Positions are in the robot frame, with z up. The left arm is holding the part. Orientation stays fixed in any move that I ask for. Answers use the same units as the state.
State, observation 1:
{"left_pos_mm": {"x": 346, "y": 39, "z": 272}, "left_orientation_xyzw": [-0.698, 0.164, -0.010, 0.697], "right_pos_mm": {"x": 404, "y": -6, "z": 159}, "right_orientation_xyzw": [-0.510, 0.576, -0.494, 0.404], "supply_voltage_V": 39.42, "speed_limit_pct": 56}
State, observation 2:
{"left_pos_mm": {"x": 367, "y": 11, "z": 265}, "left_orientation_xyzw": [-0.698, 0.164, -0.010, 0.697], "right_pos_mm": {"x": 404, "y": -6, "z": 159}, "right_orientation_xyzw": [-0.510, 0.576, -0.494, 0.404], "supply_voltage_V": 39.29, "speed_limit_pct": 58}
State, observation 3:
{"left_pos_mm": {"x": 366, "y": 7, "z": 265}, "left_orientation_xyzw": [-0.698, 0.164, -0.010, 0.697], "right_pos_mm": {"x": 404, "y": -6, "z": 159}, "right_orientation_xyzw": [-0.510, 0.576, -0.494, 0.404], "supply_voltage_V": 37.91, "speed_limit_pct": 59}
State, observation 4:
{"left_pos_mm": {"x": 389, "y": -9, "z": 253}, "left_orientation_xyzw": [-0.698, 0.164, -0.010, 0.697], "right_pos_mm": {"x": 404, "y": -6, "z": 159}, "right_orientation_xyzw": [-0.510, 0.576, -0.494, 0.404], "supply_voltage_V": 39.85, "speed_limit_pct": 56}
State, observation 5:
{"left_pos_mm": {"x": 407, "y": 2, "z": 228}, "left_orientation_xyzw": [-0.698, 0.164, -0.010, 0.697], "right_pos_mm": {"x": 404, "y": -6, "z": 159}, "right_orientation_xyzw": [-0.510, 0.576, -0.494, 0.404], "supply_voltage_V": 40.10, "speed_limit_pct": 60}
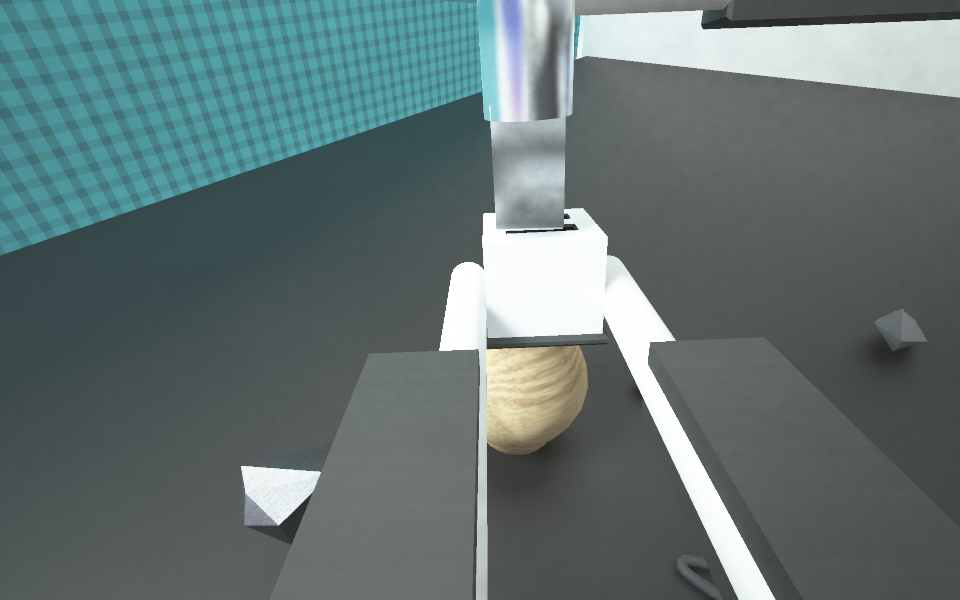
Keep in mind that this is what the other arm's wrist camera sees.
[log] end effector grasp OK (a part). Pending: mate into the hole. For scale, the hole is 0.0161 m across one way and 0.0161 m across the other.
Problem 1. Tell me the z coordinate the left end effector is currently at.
228
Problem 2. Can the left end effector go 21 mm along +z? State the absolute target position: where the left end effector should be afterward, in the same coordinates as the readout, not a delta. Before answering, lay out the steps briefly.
Now at {"x": 407, "y": 2, "z": 228}
Move by {"x": 0, "y": 0, "z": 21}
x: 407 + 0 = 407
y: 2 + 0 = 2
z: 228 + 21 = 249
Final answer: {"x": 407, "y": 2, "z": 249}
